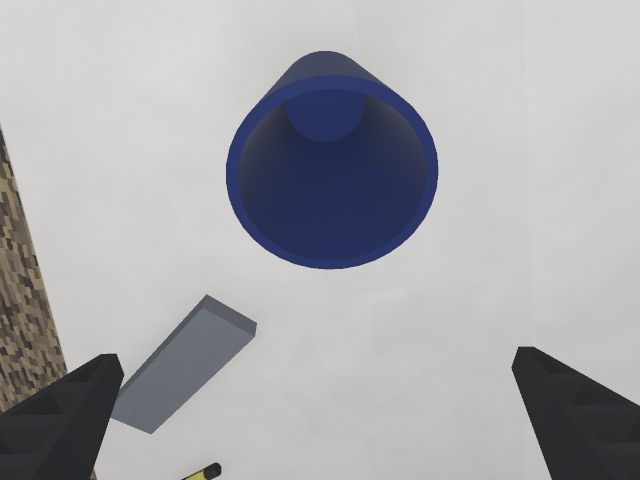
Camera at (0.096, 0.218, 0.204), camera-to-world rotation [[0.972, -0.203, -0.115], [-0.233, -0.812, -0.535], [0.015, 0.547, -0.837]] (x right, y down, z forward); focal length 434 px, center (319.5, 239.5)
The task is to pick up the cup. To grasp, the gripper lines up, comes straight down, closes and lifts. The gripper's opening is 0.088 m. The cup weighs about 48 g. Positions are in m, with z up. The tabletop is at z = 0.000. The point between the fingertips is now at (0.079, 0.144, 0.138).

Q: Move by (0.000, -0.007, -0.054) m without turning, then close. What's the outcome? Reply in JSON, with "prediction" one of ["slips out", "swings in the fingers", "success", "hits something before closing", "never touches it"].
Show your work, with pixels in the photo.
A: Open fingertips: (189, 251) and (451, 247)
Their height above the table: 0.084 m
Way in: clear.
The fingers overlap it by 0.005 m from their tips.
They meet a corner or a slope.
That's too steep for friction to hold.
Answer: {"prediction": "slips out"}

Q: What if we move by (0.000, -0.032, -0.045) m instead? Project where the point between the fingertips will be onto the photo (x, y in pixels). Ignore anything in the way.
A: (338, 320)

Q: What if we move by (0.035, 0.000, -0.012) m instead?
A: (462, 296)
